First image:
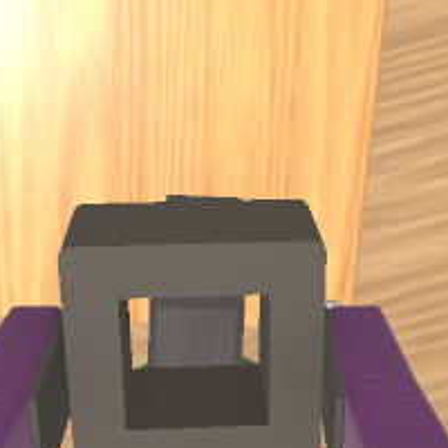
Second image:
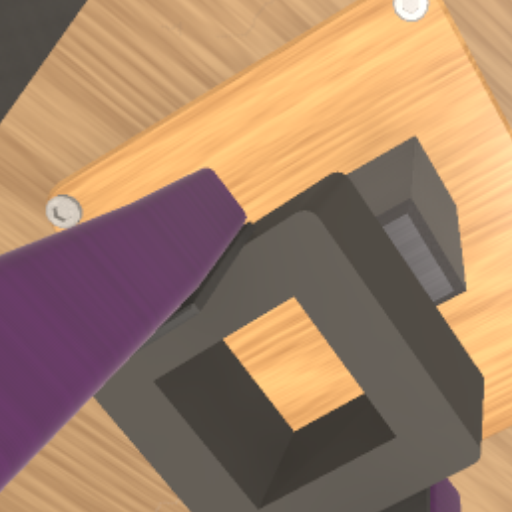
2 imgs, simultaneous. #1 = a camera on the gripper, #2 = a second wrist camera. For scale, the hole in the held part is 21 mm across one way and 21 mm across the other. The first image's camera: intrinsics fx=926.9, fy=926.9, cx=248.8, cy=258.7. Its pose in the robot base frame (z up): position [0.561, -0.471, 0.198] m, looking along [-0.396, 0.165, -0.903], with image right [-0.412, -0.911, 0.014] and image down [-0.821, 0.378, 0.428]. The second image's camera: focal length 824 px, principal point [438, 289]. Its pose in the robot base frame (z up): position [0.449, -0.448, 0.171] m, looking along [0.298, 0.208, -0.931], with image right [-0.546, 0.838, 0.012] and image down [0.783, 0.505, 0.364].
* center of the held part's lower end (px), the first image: [194, 308]
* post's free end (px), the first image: [195, 343]
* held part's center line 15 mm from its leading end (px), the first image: [195, 351]
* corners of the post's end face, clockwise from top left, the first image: [156, 307], [236, 310], [233, 378], [155, 375]
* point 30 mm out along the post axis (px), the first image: [187, 447]
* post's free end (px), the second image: [390, 274]
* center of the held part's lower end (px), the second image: [310, 342]
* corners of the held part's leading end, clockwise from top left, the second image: [130, 301], [341, 166], [489, 383], [283, 492]
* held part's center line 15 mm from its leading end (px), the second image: [283, 392]
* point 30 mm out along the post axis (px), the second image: [379, 364]
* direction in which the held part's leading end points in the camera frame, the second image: [0.07, -0.35, 0.93]
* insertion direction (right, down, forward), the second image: [-0.01, -0.36, 0.93]
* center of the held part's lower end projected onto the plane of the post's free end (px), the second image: [319, 314]
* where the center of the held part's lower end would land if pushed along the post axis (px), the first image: [196, 280]

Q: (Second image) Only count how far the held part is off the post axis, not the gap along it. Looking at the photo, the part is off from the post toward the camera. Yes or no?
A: No

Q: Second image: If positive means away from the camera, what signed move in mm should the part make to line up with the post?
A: -8.8 mm

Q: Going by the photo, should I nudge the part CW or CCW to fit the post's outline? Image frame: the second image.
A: Nudge it 3° CW.

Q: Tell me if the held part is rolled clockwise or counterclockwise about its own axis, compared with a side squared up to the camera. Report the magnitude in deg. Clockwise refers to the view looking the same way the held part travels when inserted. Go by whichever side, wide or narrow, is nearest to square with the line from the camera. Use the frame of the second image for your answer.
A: clockwise, 29°

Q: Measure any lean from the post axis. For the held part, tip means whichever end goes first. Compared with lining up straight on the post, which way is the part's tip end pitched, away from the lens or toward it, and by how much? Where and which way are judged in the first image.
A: Away from the lens, 4°

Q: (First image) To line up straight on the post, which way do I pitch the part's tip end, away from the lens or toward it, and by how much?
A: Toward the lens, 4°

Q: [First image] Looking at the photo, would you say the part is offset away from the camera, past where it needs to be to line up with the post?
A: No

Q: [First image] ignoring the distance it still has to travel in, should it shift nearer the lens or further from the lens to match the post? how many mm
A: further from the lens, 12.6 mm
